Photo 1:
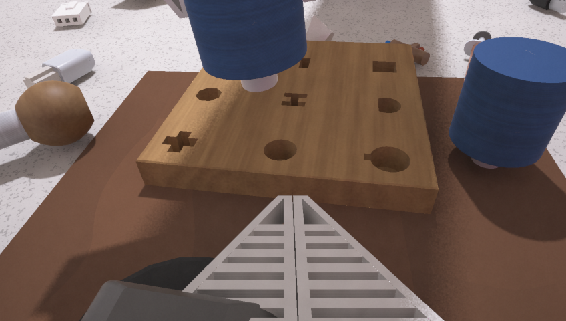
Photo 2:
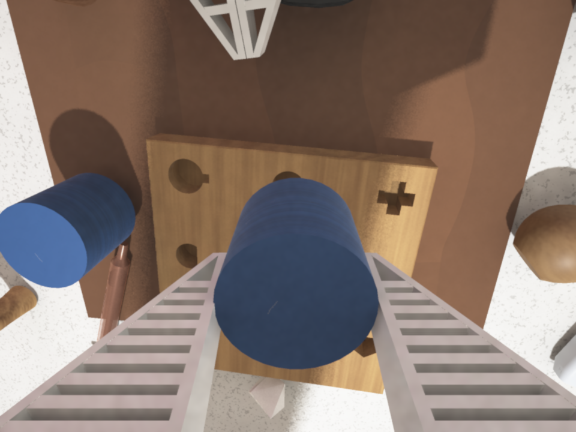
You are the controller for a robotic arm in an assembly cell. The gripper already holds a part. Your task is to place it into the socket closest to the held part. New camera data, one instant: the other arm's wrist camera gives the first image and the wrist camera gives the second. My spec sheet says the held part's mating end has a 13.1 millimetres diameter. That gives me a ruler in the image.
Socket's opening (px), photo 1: [280, 149]
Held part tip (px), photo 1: [260, 82]
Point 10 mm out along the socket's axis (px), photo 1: [279, 129]
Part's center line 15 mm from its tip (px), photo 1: [252, 42]
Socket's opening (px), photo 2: [288, 187]
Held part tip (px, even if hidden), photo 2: [295, 219]
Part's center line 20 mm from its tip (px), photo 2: [295, 247]
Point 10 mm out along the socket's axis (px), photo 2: [285, 195]
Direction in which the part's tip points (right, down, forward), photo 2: [0.03, -0.40, 0.91]
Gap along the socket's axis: 0.0301 m
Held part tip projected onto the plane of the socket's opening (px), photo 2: [303, 189]
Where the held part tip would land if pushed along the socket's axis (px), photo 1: [265, 148]
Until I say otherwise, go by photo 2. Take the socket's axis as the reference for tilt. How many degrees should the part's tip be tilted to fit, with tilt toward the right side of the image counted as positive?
5°
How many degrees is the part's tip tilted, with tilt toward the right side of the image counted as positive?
-5°
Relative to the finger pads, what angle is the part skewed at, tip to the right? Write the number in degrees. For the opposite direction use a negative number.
2
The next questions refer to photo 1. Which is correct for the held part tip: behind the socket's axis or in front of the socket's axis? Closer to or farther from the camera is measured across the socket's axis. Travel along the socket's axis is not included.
Behind
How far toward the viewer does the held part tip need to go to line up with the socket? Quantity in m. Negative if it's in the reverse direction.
0.0017
